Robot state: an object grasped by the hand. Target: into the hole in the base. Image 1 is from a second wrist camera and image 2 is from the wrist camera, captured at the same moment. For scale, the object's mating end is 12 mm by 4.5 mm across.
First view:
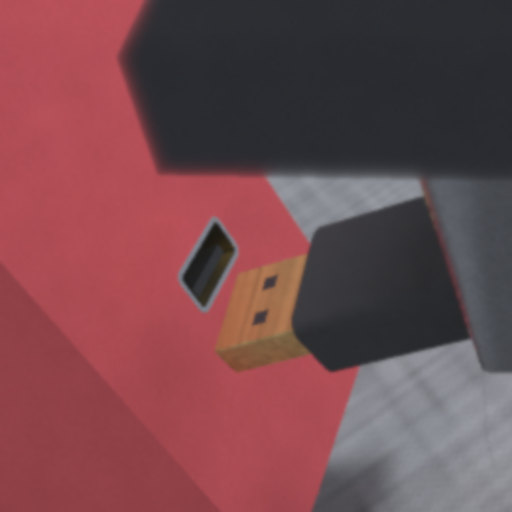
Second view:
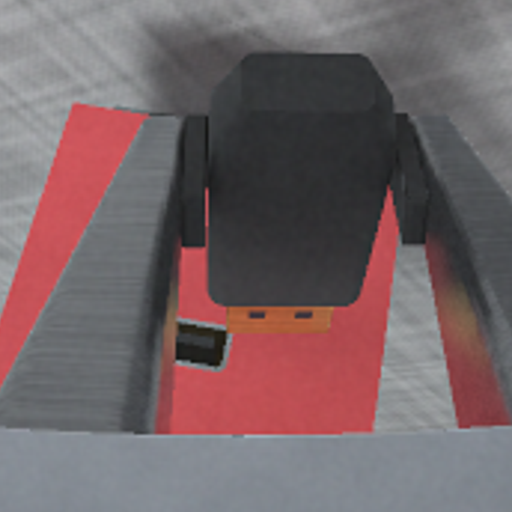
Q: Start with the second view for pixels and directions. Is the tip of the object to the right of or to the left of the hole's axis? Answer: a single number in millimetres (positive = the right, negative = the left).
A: 12.4
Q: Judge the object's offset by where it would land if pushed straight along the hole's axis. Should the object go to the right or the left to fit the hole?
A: It should go to the left.
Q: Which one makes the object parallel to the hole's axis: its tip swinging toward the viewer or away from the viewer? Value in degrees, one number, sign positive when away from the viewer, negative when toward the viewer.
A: 0
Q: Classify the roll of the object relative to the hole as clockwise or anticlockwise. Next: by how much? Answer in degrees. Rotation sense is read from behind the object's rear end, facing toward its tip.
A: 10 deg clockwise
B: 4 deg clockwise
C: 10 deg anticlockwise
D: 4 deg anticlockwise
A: C
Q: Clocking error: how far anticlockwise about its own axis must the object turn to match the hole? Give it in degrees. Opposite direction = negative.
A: -10
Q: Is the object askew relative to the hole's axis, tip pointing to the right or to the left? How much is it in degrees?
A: left, 1 deg
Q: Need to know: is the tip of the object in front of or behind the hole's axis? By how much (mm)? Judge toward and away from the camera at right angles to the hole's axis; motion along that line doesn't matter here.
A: in front, 0.3 mm
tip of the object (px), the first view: [236, 322]
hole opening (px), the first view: [209, 263]
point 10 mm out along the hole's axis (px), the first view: [274, 242]
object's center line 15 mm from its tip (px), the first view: [344, 293]
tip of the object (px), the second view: [277, 317]
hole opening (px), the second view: [174, 340]
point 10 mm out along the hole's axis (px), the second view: [171, 306]
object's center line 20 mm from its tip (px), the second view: [288, 236]
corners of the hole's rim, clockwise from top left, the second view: [129, 312], [228, 330], [220, 368], [119, 349]
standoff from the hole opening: 7.7 mm
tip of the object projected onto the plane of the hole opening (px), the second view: [274, 342]
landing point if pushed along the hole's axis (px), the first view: [184, 337]
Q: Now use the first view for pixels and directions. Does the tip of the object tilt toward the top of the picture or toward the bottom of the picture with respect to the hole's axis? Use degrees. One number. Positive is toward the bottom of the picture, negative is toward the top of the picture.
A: -1
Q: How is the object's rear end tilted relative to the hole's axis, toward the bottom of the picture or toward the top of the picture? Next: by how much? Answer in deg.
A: down, 1 deg
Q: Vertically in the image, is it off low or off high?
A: Low
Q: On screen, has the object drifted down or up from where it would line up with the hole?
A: Down
